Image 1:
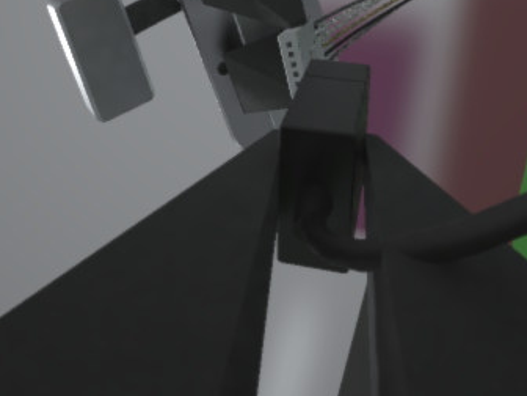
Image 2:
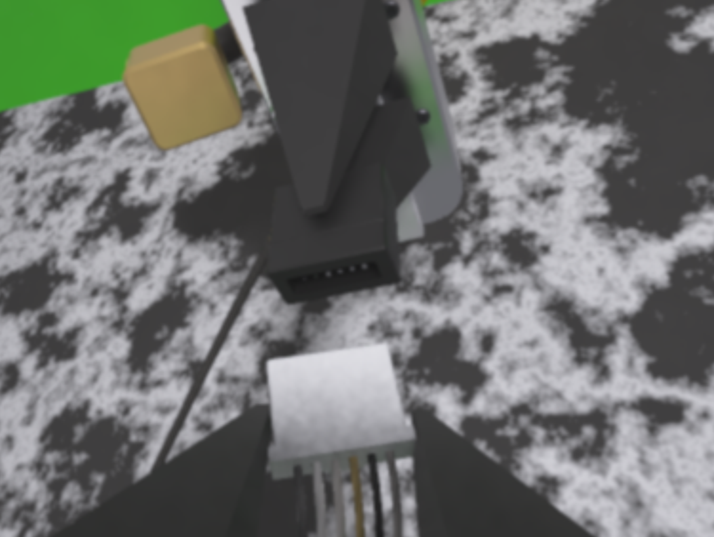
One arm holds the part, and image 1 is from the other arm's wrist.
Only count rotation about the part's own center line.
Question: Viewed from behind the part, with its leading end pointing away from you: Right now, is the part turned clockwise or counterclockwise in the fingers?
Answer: counterclockwise
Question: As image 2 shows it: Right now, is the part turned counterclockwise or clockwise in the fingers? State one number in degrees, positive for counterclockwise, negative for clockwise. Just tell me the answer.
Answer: 2.5
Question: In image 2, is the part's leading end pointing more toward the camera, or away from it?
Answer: away
